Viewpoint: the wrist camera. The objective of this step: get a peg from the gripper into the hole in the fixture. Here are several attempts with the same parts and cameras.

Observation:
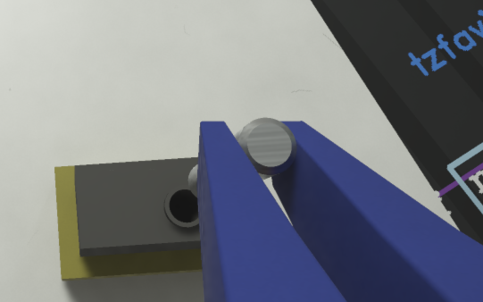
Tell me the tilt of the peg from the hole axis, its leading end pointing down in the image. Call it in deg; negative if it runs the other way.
-4.2

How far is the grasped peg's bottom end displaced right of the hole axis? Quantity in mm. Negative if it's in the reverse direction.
-2

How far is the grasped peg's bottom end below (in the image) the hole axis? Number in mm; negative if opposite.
0
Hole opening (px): (185, 205)
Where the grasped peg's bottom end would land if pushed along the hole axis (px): (181, 205)

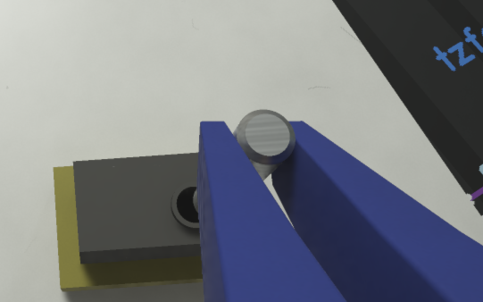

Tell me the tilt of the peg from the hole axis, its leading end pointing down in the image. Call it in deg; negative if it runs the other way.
0.3

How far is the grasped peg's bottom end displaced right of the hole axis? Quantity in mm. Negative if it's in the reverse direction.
1

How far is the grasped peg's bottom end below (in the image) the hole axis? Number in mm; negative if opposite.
5
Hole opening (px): (194, 204)
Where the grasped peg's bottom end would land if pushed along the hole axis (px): (197, 216)

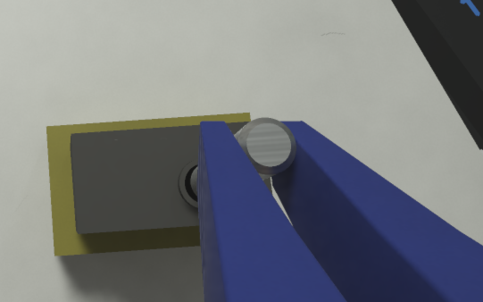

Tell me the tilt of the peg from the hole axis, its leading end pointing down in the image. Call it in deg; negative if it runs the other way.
3.3

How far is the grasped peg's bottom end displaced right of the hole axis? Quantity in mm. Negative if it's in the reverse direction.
0

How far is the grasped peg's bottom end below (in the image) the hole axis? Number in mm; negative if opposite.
0
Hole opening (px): (204, 183)
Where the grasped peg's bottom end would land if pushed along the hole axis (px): (204, 183)

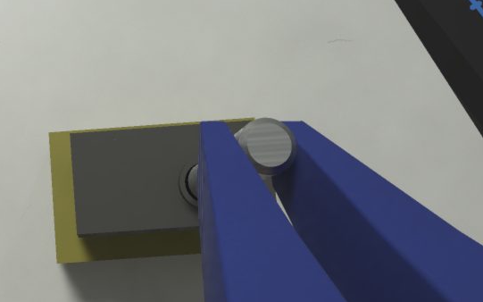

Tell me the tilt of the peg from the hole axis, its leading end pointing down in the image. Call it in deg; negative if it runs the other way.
0.0

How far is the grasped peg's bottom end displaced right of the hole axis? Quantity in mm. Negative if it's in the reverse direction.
0

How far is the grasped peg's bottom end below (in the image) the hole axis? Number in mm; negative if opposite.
0
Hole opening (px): (205, 182)
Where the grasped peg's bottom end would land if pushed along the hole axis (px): (205, 183)

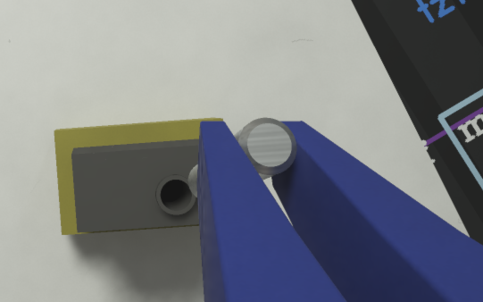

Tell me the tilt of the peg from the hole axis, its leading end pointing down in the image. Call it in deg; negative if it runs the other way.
12.4

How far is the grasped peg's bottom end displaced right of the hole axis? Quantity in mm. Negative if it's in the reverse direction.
1

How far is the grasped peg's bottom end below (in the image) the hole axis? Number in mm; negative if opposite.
-14
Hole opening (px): (176, 195)
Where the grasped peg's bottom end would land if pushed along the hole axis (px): (178, 164)

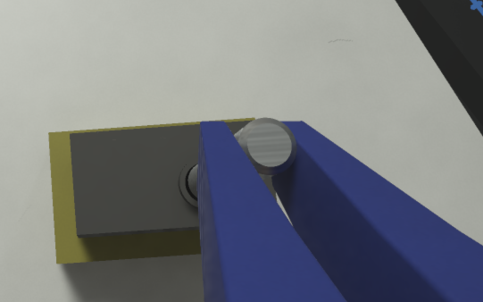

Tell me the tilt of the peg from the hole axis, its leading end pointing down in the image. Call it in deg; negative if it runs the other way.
0.0

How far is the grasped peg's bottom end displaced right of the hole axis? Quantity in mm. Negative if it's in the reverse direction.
0

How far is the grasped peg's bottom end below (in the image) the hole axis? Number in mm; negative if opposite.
0
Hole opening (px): (205, 182)
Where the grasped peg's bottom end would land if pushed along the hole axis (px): (205, 182)
